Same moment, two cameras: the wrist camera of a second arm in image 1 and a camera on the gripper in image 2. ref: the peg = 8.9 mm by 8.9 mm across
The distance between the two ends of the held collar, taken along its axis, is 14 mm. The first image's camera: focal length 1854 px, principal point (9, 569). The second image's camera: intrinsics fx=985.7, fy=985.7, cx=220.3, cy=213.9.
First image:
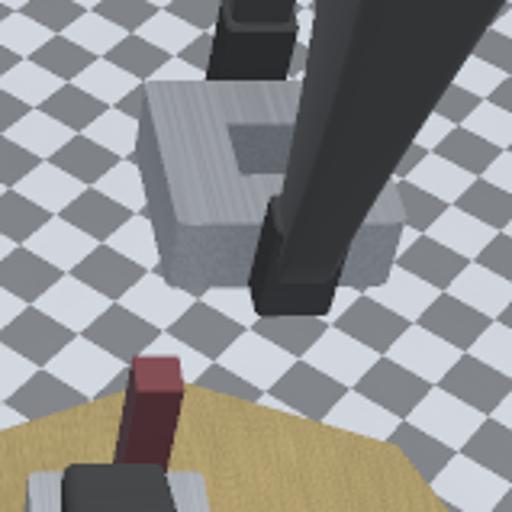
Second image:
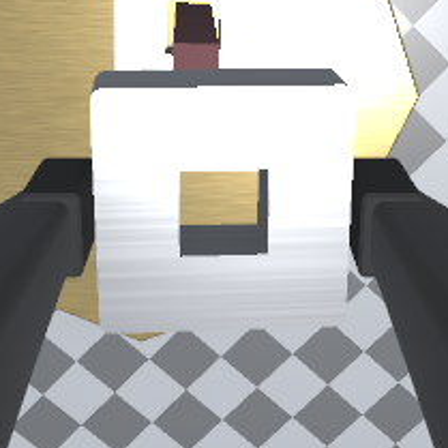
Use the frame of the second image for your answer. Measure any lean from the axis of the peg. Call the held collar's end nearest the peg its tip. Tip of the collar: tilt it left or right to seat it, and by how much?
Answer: Right by 3°
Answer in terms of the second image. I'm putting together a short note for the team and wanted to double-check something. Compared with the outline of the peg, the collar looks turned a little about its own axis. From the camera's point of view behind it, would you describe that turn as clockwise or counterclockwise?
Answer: Counterclockwise
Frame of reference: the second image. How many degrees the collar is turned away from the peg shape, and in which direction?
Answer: 2° counterclockwise
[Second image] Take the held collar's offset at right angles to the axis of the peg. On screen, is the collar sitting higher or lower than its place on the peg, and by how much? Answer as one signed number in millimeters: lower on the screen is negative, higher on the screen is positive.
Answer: -12.7 mm
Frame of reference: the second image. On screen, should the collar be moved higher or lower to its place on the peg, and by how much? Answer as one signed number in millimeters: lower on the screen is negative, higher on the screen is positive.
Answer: +12.7 mm
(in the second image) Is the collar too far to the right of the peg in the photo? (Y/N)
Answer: Y
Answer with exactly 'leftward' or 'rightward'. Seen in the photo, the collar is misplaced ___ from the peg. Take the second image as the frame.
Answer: rightward
